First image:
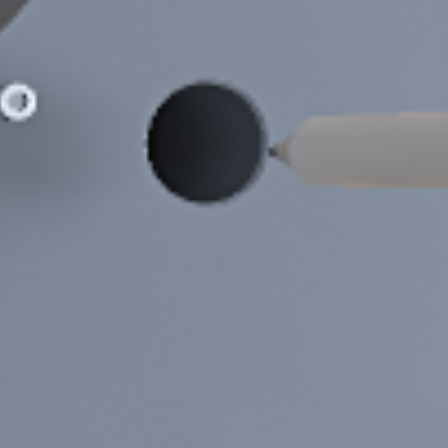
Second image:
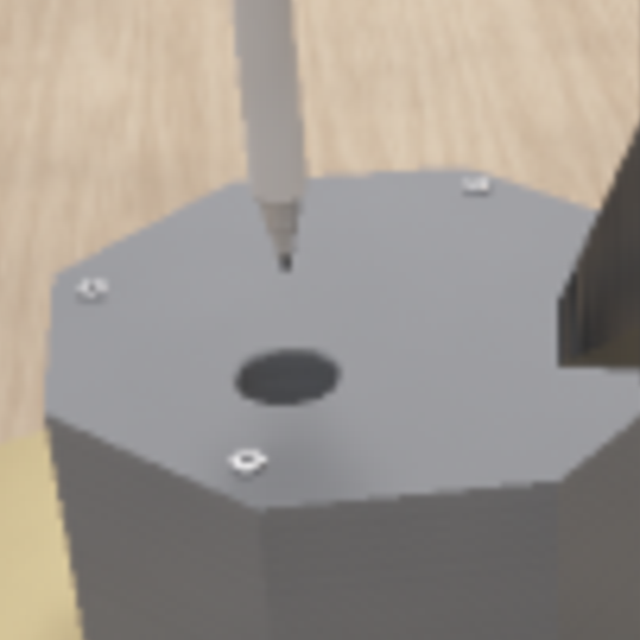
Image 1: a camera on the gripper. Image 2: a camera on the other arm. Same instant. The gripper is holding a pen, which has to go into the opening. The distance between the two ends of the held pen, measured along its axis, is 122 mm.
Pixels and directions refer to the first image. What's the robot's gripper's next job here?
It's lined up and straight, so slide it straight in.
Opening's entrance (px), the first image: [207, 143]
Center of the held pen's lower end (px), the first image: [271, 151]
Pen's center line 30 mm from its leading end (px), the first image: [412, 150]
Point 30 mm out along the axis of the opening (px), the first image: [331, 141]
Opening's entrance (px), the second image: [287, 375]
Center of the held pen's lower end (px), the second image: [286, 271]
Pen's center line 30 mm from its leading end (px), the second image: [266, 49]
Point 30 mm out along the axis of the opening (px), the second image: [269, 168]
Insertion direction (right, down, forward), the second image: [-0.02, 0.81, 0.58]
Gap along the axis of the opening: 15 mm
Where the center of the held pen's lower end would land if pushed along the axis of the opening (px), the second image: [295, 373]
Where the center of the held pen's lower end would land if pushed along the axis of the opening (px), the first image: [211, 151]
